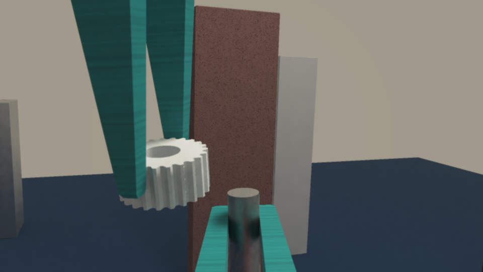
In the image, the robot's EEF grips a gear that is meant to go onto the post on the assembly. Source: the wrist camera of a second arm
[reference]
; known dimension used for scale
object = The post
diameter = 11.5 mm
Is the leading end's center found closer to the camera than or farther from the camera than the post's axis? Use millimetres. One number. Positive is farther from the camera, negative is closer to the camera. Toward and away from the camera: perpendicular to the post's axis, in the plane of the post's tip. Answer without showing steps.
-5.4
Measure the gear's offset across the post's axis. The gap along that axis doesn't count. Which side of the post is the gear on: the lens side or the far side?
the lens side
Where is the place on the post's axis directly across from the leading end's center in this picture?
(243, 181)
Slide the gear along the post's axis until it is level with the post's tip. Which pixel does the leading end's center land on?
(166, 201)
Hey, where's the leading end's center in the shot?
(165, 189)
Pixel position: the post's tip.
(243, 192)
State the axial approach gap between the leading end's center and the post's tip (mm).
4.1
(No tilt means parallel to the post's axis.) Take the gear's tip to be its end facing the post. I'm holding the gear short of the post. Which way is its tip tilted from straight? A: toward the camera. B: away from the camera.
B
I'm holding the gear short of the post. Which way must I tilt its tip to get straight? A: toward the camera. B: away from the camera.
A
